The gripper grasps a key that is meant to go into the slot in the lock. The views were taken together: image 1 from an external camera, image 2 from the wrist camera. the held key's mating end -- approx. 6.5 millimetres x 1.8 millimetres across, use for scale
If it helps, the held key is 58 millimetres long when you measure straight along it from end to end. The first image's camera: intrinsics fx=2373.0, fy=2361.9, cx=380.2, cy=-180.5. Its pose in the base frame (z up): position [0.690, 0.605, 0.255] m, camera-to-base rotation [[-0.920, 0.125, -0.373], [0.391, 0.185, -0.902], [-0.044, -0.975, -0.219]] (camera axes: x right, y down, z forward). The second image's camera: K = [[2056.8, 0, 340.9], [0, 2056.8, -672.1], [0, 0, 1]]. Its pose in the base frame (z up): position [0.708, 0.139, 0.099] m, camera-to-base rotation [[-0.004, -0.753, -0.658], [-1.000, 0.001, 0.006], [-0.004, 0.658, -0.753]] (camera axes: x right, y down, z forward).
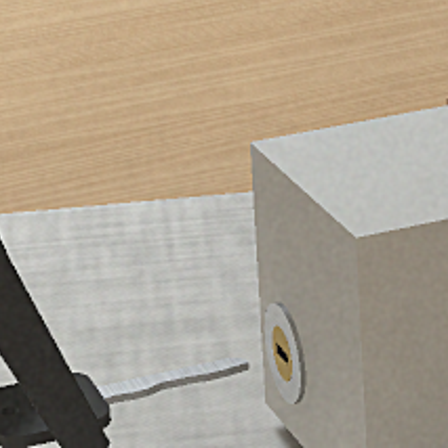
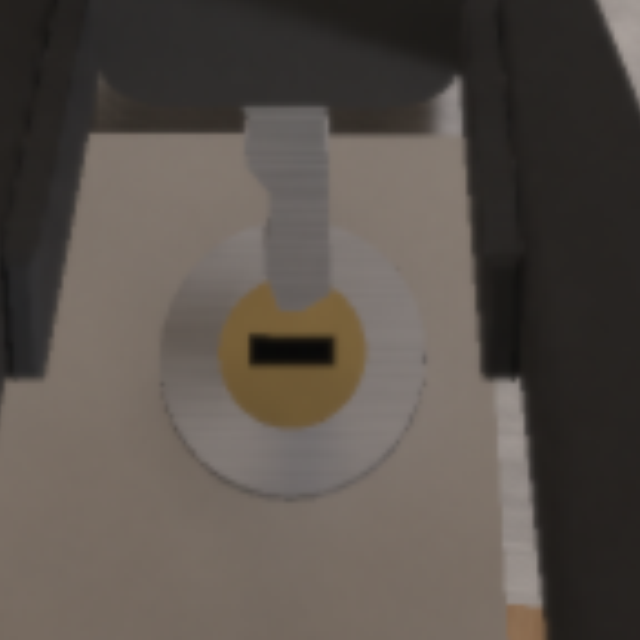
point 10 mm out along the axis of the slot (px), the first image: (239, 363)
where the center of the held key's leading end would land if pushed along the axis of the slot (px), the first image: (282, 356)
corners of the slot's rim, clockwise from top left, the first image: (276, 341), (287, 354), (288, 365), (276, 352)
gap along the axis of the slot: 8.2 mm
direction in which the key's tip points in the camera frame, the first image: [0.92, -0.13, 0.37]
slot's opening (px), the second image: (292, 350)
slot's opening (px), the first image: (282, 353)
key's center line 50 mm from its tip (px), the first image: (26, 413)

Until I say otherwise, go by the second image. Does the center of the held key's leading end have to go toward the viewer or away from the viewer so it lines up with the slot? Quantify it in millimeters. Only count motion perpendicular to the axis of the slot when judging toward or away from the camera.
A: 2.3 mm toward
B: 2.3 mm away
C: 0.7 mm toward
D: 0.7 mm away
C
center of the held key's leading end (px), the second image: (291, 298)

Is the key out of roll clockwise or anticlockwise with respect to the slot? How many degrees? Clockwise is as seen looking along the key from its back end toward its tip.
0 degrees
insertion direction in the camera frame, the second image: [0.00, 0.75, 0.66]
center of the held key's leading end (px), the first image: (247, 364)
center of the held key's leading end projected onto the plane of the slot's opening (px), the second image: (293, 341)

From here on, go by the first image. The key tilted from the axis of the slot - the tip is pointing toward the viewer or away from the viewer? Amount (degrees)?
0 degrees

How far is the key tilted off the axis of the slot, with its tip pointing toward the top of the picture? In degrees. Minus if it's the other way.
0
